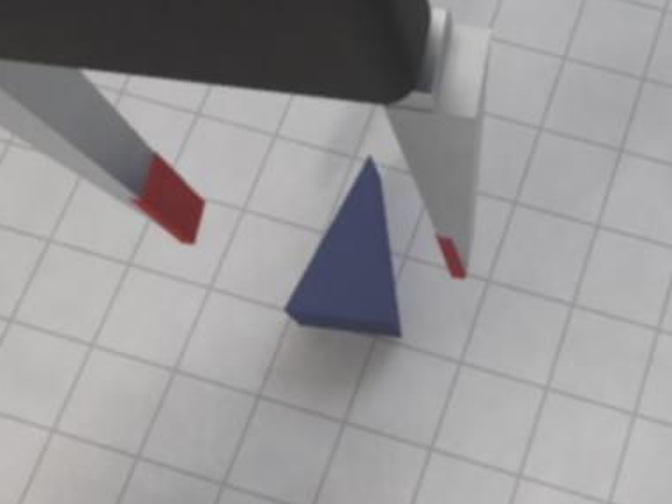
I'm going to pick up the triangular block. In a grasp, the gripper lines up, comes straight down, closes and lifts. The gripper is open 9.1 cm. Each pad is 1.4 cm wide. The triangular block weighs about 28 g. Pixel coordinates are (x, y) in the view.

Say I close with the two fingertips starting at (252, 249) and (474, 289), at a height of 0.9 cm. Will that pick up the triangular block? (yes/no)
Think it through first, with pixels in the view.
Way in: clear.
The fingers overlap it by 1.3 cm from their tips.
Width at the pads: 3.1 cm
Once gripped, the pads press on it about 15° from head-on.
Weight: about 28 g
Center of mass: (355, 269), 0.1 cm horizontally from the middle of where it's gripped
The pads can hold that.
Answer: yes
